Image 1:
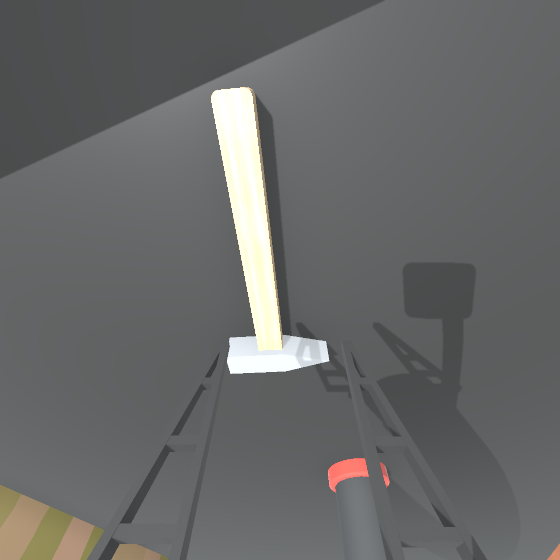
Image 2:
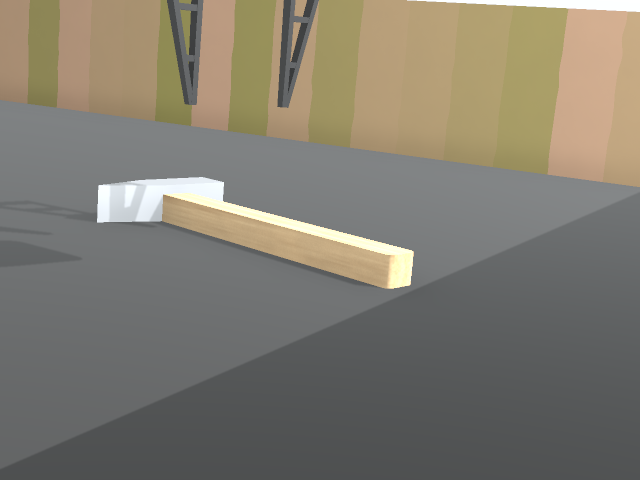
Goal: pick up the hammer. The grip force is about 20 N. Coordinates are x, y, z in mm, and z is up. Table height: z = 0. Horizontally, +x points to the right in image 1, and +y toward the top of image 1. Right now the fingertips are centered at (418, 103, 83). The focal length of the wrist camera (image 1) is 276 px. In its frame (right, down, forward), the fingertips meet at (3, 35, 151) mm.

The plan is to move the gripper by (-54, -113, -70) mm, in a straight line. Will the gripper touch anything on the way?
Yes.

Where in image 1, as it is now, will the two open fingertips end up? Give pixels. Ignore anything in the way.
(198, 368) and (260, 368)

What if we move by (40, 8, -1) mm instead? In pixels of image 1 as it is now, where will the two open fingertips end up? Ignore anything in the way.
(303, 332) and (418, 332)

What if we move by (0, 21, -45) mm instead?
(237, 267) and (333, 266)

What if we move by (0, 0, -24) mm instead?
(235, 313) and (334, 313)

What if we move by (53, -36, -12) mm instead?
(318, 367) and (412, 367)
